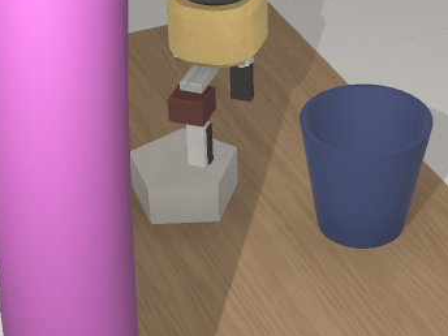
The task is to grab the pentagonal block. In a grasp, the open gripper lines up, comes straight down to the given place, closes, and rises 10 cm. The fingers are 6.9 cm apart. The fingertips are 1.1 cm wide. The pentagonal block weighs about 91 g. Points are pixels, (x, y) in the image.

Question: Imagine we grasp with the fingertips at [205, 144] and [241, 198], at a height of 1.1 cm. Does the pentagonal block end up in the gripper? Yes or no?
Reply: No
